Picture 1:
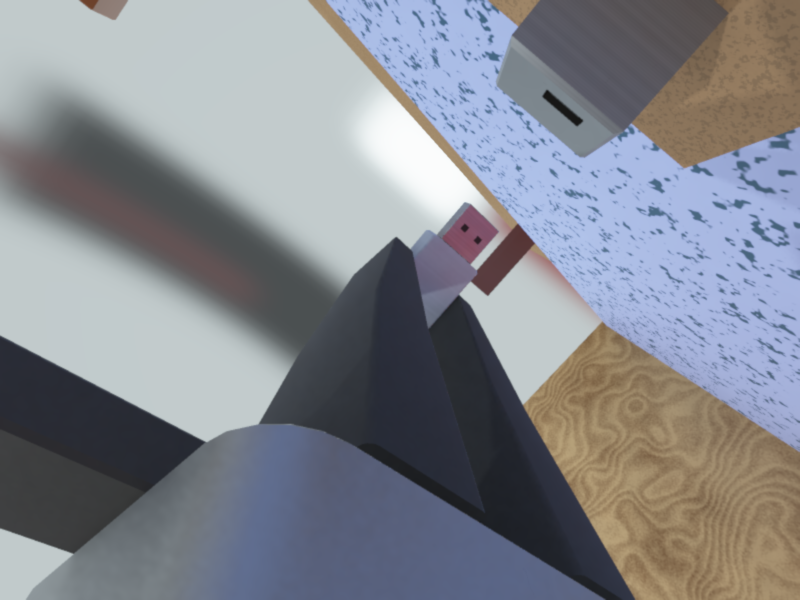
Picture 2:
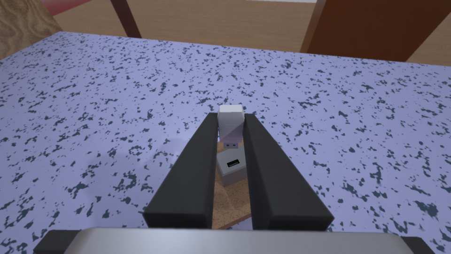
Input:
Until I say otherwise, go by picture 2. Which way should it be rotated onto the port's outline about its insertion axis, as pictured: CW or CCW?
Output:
CCW
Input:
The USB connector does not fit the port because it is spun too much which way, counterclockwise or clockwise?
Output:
clockwise
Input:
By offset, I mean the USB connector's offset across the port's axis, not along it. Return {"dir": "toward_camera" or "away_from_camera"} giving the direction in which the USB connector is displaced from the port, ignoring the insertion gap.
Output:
{"dir": "toward_camera"}
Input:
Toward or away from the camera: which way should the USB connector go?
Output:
Away from the camera
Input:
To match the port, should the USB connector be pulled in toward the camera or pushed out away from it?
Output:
Pushed out
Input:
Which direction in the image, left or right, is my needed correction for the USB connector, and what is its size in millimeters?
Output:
Right, 2.3 mm
